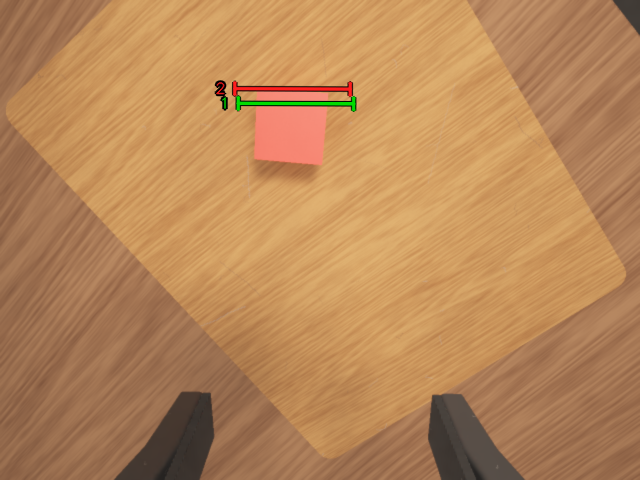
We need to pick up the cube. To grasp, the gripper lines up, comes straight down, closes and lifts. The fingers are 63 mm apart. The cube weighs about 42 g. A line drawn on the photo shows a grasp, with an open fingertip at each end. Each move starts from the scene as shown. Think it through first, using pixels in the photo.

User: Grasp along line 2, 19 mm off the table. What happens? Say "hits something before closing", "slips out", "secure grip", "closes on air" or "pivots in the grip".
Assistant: Open fingertips: (234, 88) and (350, 89)
Way in: clear.
The fingers overlap it by 17 mm from their tips.
Width at the pads: 35 mm
Once gripped, the pads press on it head-on.
Weight: about 42 g
Center of mass: (292, 126), 17 mm horizontally from the middle of where it's gripped
The pads can hold that.
Answer: secure grip

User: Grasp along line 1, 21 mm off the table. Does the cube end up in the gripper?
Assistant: Open fingertips: (238, 103) and (353, 103)
Way in: clear.
The fingers overlap it by 15 mm from their tips.
Width at the pads: 36 mm
Once gripped, the pads press on it head-on.
Weight: about 42 g
Center of mass: (292, 126), 14 mm horizontally from the middle of where it's gripped
The pads can hold that.
Answer: Yes
